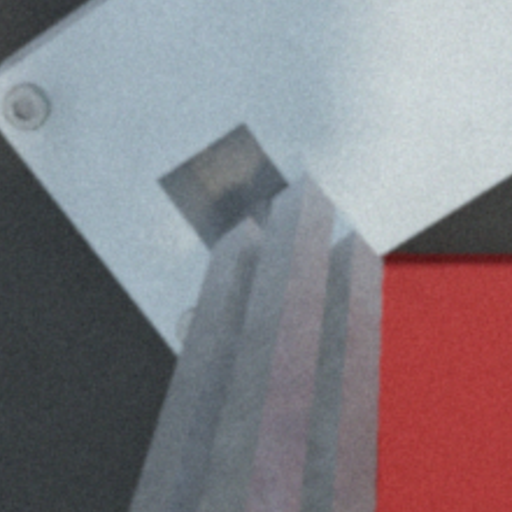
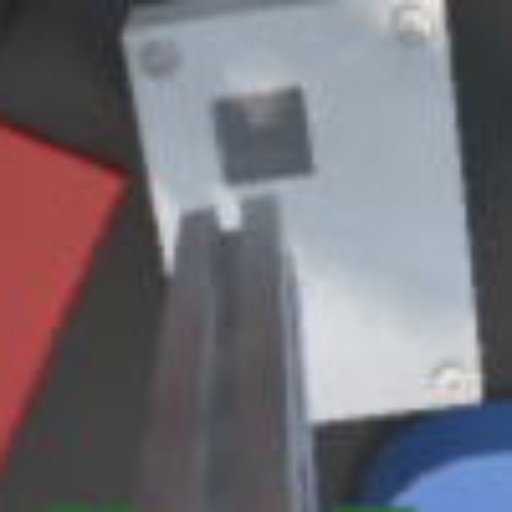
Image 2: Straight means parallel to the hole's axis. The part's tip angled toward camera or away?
away
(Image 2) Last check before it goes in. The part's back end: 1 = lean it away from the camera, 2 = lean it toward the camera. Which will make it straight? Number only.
1
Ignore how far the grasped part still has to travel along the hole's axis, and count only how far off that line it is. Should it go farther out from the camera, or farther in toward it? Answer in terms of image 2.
Farther in toward the camera, 10.3 mm.
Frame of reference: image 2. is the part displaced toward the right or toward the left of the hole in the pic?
toward the left
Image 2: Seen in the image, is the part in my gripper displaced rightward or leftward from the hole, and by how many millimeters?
Leftward, 3.3 mm
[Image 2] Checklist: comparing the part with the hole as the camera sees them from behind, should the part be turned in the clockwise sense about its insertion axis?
Yes
